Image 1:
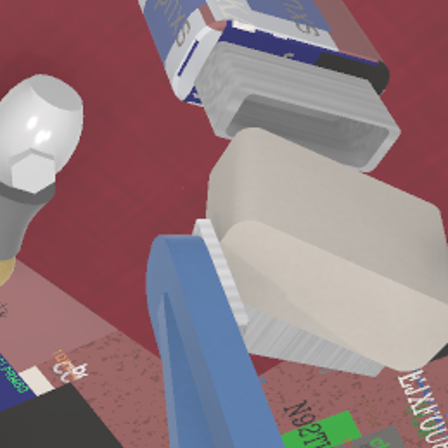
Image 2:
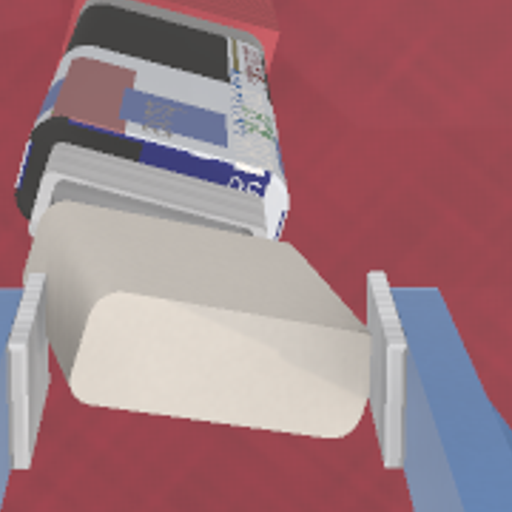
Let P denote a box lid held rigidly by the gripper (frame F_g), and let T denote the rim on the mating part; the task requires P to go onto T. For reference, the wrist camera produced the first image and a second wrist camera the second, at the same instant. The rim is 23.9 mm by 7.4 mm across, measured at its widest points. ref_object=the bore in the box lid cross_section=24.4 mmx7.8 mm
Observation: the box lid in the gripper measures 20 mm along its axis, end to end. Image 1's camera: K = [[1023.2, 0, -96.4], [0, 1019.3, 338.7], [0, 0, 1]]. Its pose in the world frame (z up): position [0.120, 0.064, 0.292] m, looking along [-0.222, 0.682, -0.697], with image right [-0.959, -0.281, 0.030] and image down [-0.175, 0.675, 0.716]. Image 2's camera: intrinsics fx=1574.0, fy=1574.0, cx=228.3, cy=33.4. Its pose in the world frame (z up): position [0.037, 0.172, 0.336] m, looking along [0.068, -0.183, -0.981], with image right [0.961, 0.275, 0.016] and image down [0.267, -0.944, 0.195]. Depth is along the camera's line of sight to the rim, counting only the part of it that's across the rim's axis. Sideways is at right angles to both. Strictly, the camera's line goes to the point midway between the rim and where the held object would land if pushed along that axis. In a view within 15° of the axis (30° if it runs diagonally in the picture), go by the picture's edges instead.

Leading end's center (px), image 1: (322, 197)
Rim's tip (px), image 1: (307, 132)
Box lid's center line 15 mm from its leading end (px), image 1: (327, 269)
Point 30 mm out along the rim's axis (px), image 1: (392, 290)
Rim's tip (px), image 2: (148, 233)
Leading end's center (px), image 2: (164, 269)
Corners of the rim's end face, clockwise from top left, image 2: (44, 169), (270, 230), (250, 295), (26, 236)
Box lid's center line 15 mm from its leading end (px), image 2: (211, 339)
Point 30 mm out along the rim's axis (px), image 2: (136, 347)
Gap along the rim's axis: 12.7 mm
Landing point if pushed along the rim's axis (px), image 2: (167, 226)
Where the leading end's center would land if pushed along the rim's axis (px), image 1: (291, 136)
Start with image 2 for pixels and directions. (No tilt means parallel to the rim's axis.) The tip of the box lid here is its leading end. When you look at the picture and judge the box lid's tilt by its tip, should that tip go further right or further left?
The tip should go further right.
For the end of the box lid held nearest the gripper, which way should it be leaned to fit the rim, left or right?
left
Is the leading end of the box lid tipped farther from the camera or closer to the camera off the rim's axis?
Closer
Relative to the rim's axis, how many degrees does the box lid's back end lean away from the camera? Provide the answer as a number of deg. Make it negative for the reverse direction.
3
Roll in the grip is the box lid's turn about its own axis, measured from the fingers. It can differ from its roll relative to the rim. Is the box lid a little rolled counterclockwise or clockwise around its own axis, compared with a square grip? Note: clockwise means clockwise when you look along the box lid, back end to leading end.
Clockwise
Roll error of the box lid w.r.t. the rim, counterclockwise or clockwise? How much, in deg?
1° clockwise
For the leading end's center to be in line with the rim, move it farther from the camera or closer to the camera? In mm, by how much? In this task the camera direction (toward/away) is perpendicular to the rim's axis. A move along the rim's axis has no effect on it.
0.8 mm farther
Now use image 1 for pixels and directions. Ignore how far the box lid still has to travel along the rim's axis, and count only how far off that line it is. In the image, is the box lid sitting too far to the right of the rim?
No
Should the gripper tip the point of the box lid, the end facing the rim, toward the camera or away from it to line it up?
Toward the camera
